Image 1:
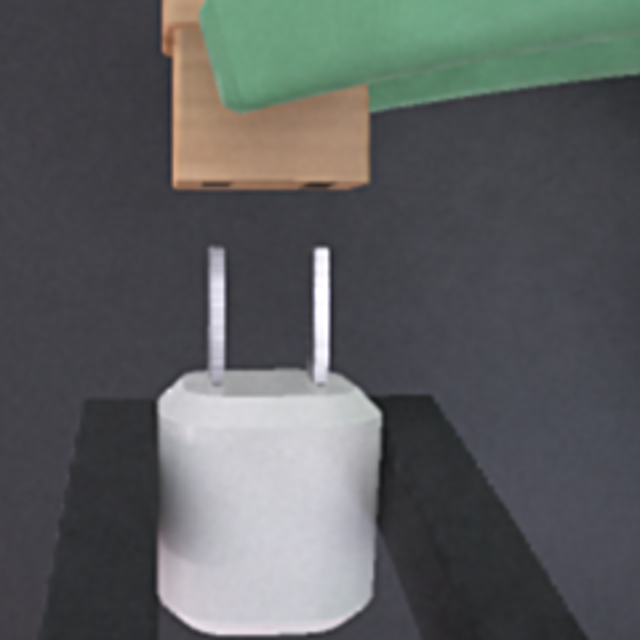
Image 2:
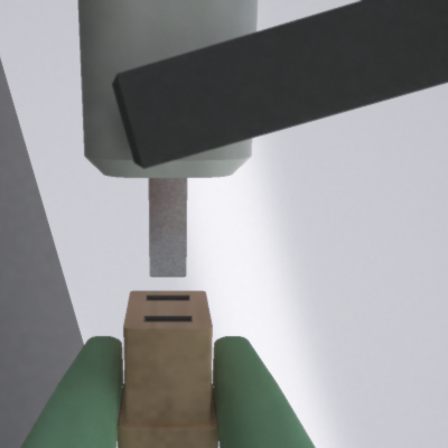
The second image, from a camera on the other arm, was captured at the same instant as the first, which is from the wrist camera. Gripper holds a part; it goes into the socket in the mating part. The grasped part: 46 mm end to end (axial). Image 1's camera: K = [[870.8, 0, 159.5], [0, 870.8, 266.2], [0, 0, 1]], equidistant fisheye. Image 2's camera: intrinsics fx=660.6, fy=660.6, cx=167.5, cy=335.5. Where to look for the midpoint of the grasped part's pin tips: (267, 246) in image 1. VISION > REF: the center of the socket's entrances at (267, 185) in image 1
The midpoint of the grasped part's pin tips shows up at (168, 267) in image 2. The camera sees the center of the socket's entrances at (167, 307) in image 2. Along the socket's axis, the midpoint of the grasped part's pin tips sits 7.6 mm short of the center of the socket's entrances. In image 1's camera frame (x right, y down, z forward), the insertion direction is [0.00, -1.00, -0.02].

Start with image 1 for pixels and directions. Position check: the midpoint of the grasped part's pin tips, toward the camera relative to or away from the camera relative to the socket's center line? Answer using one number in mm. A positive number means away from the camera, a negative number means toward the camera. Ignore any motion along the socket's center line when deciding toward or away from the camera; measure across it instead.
0.0

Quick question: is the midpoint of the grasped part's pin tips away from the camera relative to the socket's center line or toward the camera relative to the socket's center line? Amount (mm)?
0.0 mm

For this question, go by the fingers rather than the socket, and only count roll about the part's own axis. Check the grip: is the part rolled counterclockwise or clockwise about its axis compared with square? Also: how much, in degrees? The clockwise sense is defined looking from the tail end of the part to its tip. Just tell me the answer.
0°

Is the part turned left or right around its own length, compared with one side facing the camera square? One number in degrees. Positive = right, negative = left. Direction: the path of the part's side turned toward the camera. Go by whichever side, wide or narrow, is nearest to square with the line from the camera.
+7
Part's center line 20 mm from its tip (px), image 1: (266, 405)
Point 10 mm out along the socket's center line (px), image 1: (267, 265)
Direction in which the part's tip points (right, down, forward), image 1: [0.00, -1.00, -0.02]
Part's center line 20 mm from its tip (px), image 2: (168, 152)
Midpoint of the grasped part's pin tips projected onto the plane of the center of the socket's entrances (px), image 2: (168, 307)
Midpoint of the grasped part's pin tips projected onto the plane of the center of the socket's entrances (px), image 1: (267, 185)
